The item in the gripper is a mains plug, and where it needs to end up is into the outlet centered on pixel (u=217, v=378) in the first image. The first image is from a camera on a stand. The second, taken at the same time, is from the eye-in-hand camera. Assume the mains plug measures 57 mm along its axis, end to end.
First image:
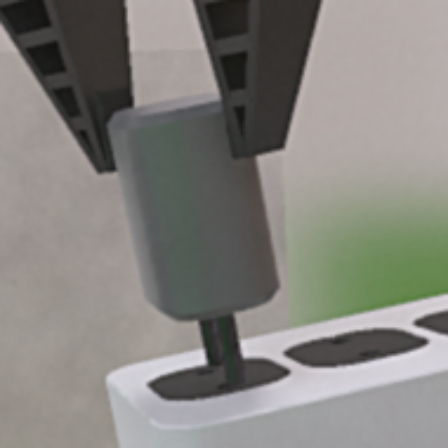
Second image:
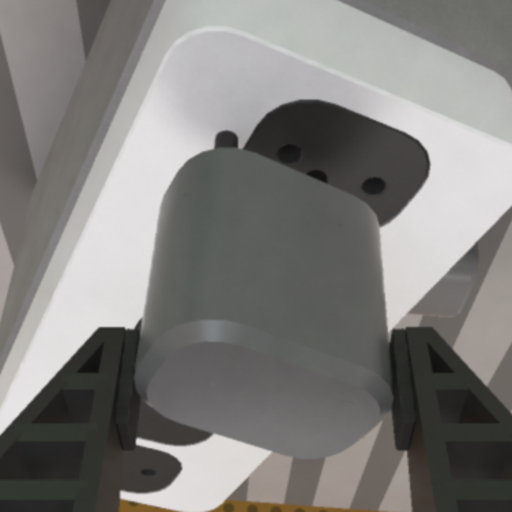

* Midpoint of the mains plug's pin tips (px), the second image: (272, 157)

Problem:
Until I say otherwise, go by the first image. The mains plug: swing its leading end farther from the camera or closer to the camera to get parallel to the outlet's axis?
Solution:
Closer
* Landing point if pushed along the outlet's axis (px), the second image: (272, 145)
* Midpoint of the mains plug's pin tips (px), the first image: (226, 373)
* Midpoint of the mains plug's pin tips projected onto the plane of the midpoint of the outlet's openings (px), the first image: (229, 388)
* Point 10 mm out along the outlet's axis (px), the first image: (209, 334)
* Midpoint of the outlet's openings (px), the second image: (332, 171)
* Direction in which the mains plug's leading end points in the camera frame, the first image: [0.19, 0.94, 0.30]
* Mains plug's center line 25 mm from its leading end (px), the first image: (203, 258)

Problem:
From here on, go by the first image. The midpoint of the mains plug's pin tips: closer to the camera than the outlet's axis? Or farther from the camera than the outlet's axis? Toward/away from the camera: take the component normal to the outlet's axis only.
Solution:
Closer

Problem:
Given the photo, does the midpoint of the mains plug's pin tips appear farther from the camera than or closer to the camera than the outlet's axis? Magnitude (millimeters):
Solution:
13.3 mm closer

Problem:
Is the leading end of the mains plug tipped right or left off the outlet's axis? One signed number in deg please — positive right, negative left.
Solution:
1

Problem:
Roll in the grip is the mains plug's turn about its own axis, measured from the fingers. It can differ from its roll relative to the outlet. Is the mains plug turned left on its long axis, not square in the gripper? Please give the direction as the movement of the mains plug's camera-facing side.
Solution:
Yes

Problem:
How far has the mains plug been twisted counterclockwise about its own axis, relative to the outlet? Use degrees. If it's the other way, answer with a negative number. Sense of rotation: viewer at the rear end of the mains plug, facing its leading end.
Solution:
-2

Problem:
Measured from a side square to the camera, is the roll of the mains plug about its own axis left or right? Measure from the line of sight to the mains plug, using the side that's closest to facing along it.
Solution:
Right

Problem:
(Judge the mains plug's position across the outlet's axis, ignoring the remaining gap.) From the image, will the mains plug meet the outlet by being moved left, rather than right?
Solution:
Yes

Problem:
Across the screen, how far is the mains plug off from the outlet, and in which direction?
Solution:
2.2 mm to the right
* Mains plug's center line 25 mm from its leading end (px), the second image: (269, 251)

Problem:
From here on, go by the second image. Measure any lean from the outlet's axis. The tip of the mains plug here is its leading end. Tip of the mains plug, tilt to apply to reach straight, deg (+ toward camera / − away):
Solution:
3°
